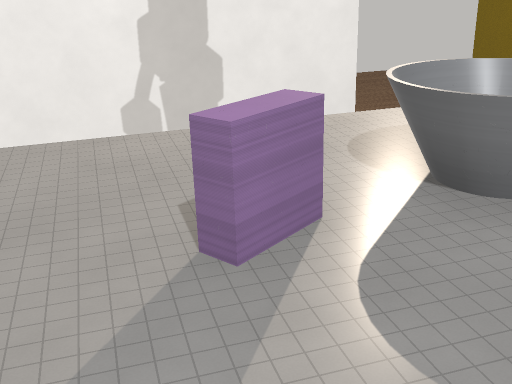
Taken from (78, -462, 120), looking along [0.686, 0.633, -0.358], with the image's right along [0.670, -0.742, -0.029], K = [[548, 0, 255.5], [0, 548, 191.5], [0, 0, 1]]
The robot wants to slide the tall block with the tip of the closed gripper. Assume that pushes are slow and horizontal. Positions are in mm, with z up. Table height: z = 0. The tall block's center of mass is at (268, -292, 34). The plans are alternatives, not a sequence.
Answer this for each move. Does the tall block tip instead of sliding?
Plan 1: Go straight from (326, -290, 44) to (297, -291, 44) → No.
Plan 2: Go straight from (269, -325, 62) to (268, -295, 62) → Yes.
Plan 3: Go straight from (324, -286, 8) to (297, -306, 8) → No.
